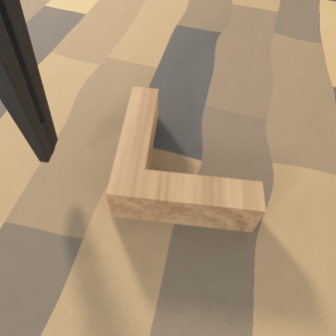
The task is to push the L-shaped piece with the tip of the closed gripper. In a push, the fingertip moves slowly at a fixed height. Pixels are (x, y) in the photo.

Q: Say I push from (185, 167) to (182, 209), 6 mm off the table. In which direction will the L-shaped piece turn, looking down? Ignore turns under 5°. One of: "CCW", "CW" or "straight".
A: CW
